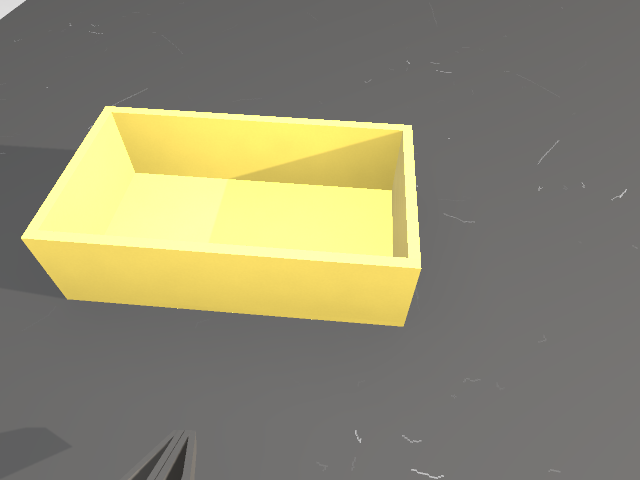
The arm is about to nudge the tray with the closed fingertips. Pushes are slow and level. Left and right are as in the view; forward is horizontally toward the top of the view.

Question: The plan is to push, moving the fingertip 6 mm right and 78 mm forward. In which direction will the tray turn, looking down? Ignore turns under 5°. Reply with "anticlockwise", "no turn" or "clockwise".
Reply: no turn

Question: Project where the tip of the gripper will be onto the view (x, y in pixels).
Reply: (236, 231)

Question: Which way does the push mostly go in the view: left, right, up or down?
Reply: up

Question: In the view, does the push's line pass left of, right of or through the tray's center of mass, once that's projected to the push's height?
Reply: Through it
